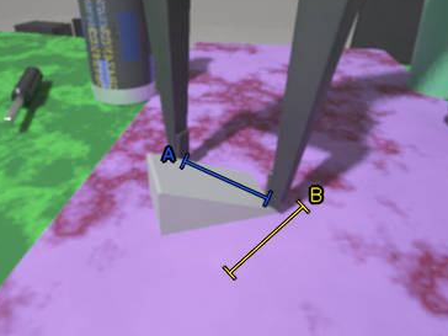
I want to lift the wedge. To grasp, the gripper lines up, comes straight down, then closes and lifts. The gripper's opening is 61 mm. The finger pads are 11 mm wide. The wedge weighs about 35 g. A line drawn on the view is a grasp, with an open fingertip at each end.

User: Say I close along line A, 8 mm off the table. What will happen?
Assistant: It slips out of the fingers as they lift.
